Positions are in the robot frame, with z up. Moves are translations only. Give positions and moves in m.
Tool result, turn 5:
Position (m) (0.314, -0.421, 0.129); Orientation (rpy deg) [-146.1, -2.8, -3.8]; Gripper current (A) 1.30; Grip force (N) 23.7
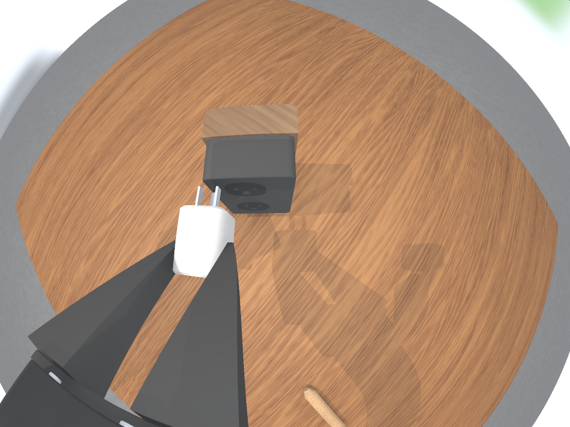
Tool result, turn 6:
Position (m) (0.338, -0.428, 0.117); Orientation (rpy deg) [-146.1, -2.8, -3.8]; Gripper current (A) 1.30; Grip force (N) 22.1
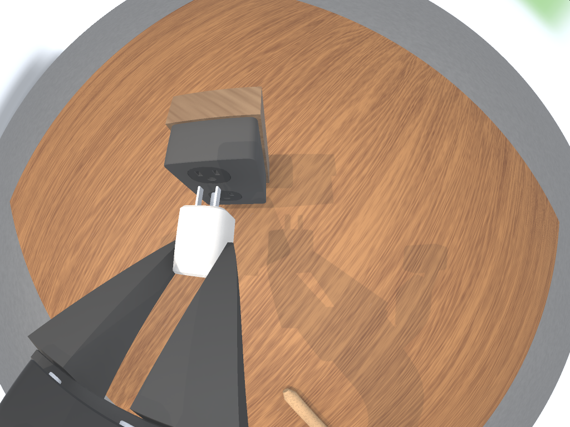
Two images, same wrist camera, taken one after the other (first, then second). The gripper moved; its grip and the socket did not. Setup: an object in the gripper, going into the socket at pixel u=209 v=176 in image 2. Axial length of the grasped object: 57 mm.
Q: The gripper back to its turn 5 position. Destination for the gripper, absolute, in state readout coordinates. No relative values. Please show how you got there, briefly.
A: Now at (0.338, -0.428, 0.117)
Move by (-0.024, 0.007, 0.012)
x: 0.338 - 0.024 = 0.314
y: -0.428 + 0.007 = -0.421
z: 0.117 + 0.012 = 0.129
Final answer: (0.314, -0.421, 0.129)
